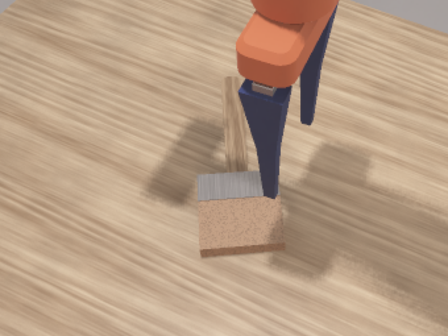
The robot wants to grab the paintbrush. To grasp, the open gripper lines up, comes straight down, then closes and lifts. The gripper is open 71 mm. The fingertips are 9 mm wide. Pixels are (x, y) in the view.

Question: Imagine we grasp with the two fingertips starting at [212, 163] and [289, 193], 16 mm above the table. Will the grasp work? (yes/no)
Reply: no
